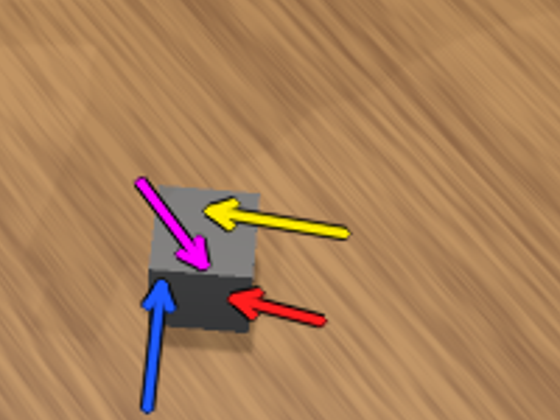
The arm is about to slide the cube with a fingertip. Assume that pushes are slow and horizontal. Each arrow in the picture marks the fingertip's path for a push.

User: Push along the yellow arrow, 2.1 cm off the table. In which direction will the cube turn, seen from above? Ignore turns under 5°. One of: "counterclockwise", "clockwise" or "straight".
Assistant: counterclockwise
